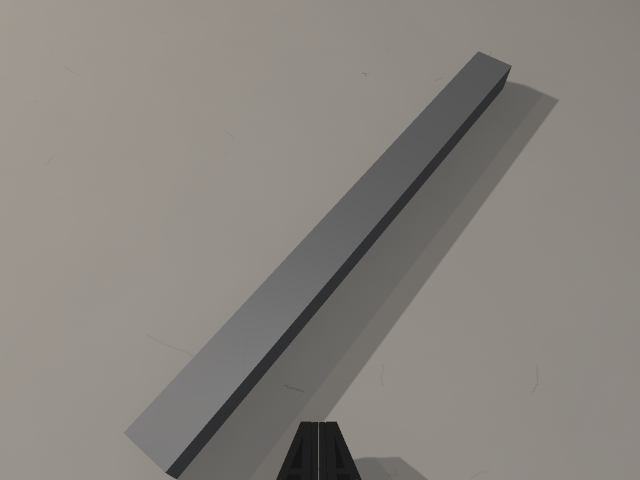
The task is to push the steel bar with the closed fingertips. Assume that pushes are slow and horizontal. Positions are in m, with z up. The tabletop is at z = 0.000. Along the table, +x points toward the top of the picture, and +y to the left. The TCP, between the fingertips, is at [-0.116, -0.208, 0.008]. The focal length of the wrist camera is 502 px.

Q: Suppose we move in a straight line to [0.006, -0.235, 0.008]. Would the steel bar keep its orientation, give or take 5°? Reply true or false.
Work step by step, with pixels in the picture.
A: The push goes from [318, 440] to [374, 175].
In the picture, it goes mostly up.
The center of mass is at [361, 217].
The push's line passes through the center of mass.
Pushing up, through the center of mass, slides it with almost no turn.
Answer: true

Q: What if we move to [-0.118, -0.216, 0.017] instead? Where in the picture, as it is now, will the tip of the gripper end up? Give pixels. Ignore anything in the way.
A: [344, 442]

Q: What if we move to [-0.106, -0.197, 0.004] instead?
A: [289, 413]

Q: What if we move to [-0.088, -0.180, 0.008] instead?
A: [247, 363]

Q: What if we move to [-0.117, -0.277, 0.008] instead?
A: [514, 441]

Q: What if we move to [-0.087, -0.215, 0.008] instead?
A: [336, 361]
